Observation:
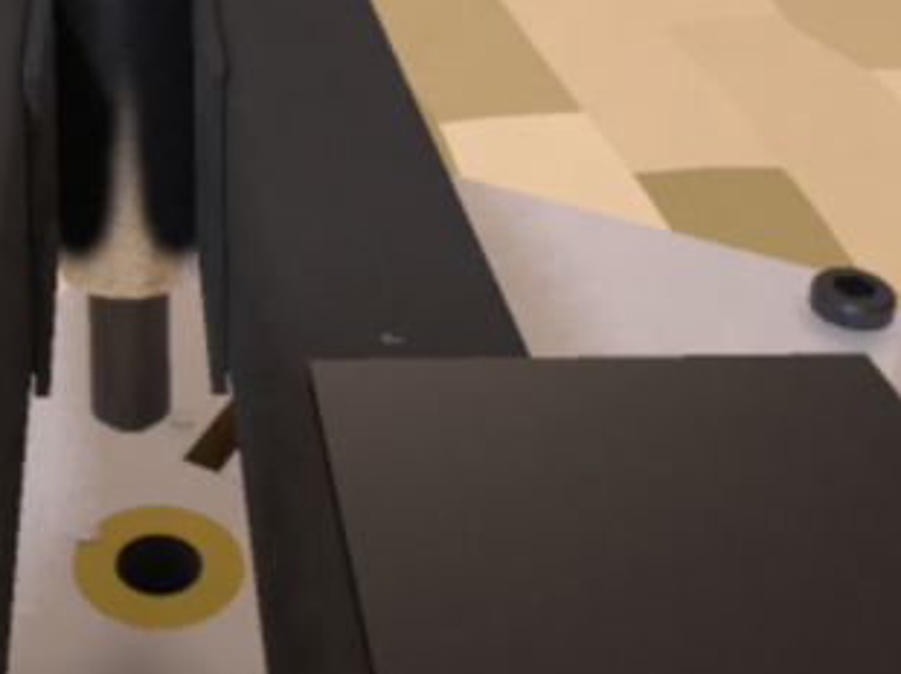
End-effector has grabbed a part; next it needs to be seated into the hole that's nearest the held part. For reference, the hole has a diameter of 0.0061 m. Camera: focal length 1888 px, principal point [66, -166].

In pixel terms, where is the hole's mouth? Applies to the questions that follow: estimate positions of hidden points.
[158, 564]
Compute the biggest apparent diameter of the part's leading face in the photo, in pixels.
57 px
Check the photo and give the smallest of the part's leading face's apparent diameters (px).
29 px
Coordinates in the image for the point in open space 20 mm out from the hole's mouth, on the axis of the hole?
[155, 318]
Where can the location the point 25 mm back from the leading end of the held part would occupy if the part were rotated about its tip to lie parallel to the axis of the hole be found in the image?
[124, 89]
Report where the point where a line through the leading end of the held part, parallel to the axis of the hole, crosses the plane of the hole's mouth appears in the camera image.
[133, 547]
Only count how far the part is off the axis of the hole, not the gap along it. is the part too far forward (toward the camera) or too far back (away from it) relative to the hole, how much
too far back, 1.7 mm
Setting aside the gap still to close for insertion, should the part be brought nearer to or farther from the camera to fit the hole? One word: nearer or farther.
nearer
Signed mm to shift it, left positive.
-1.7 mm
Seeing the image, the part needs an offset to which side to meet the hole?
The right
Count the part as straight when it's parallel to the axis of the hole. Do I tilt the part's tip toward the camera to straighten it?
No.
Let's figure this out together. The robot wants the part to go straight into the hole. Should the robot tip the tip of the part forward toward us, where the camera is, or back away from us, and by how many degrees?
Back away from us, 8 degrees.
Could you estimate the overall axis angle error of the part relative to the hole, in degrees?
8 deg
